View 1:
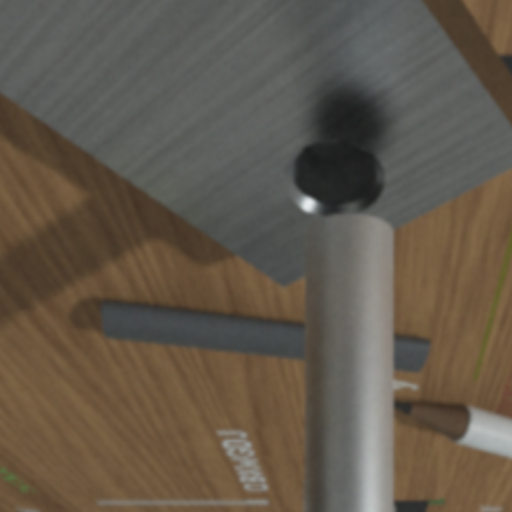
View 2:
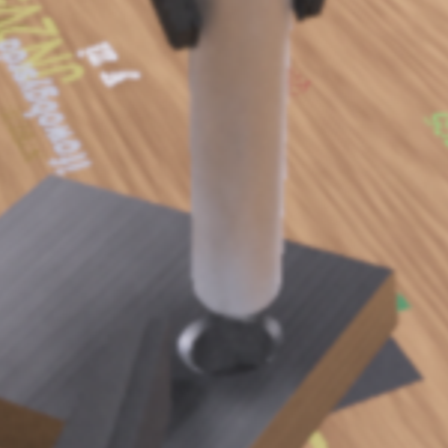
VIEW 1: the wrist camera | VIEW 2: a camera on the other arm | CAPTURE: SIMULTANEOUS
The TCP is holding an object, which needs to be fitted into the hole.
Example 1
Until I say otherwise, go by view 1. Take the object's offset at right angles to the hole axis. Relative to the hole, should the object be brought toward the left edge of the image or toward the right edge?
It should be brought toward the left edge.

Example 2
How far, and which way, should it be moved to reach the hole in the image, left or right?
3 mm left

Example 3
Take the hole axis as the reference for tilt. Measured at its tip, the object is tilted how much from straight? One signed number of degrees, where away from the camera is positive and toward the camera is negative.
-17°

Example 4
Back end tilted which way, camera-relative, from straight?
Away from the camera.

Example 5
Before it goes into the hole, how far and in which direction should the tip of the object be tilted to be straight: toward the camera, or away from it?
17° away from the camera

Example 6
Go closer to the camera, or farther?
Farther.

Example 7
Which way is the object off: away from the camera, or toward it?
toward
